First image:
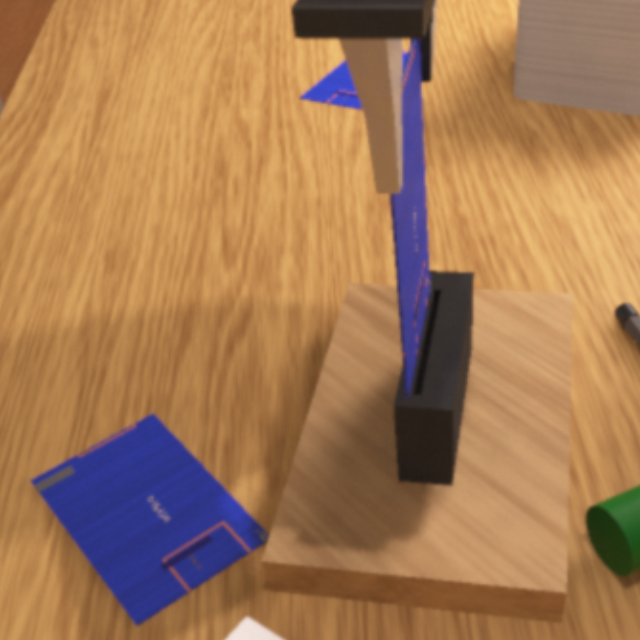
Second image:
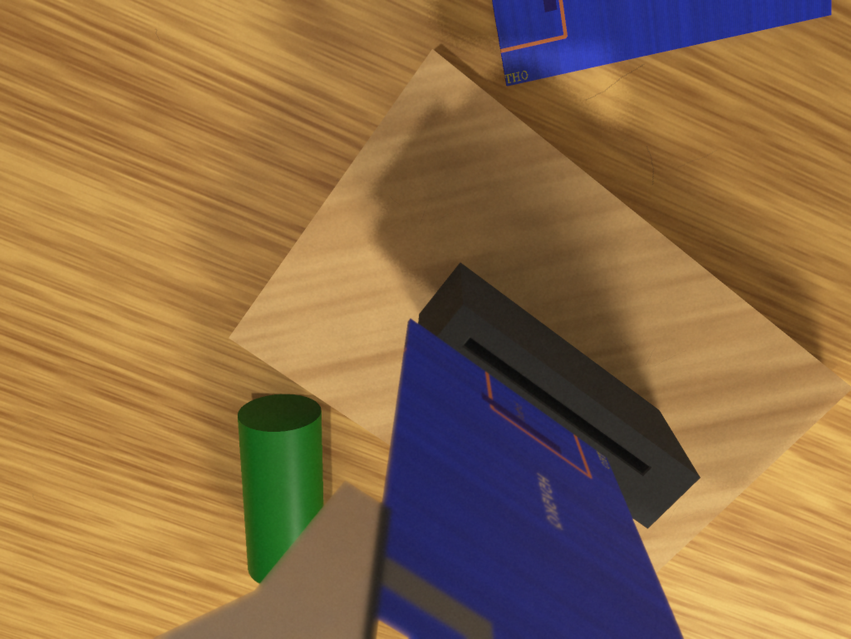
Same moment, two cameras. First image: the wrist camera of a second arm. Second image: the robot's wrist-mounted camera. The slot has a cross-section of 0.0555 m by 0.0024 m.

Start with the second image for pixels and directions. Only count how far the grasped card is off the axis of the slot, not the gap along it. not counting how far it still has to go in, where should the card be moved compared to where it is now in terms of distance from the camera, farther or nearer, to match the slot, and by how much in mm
farther, 13.7 mm

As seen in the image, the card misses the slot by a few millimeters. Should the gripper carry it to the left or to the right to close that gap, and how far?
To the right, 9.7 mm

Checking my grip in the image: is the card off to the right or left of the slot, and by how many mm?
Left, 9.7 mm
